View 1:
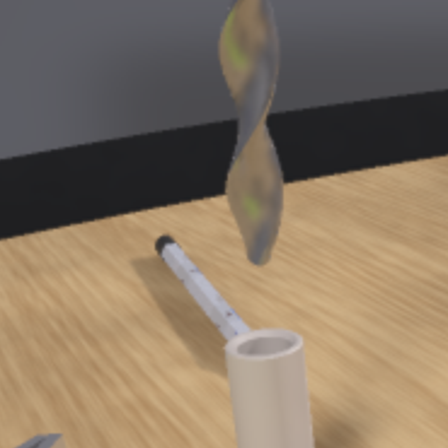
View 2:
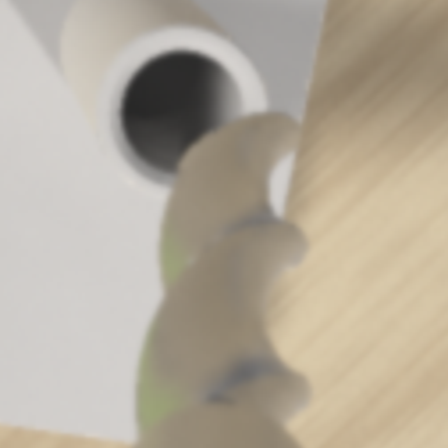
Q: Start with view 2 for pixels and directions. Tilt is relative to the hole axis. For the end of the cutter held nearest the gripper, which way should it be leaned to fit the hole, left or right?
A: right
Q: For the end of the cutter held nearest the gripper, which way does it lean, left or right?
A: left
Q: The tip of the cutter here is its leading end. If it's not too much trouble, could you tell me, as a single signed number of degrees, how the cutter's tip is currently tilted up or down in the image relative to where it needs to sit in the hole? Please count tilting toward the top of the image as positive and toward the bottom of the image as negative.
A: +5°
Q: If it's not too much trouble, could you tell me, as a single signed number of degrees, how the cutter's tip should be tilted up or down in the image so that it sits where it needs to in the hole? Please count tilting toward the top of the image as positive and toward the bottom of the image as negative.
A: -5°
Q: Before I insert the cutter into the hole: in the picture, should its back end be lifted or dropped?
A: Lifted
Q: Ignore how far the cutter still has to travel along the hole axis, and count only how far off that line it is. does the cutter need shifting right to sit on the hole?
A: no
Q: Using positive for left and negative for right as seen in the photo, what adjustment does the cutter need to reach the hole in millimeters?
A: +3 mm
